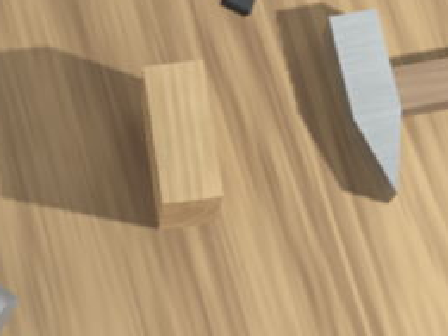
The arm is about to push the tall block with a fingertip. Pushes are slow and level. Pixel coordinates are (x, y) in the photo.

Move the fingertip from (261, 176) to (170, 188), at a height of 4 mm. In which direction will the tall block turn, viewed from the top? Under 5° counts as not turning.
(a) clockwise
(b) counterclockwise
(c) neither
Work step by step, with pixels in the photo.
In the photo, it goes mostly left.
The center of mass is at (180, 147). Projected to the push's height, it's at (178, 160).
The push's line passes below the center of mass.
Pushing left, below the center of mass, turns it clockwise.
Answer: a
